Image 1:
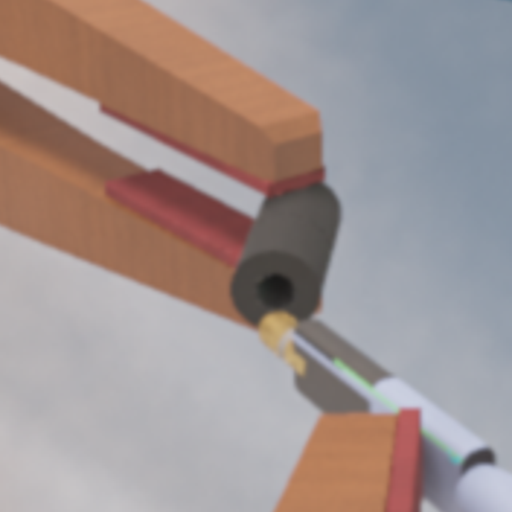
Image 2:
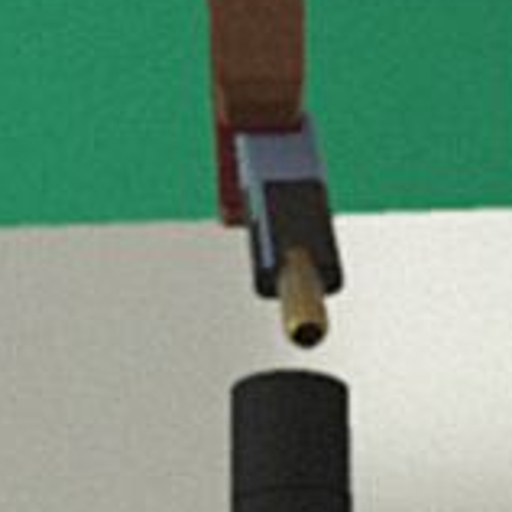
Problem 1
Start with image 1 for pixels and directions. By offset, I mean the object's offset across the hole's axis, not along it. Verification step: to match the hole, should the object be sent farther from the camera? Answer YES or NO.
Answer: NO
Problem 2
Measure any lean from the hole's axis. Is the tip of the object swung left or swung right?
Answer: It's swung left.
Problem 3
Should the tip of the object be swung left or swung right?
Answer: It should be swung right.
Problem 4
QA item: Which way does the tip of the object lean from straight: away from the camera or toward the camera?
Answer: The tip leans 15° away from the camera.
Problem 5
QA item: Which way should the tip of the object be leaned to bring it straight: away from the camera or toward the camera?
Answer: The tip should be leaned 15° toward the camera.
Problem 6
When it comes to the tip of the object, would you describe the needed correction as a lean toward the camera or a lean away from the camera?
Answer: Toward
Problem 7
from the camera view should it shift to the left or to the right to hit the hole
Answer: to the left
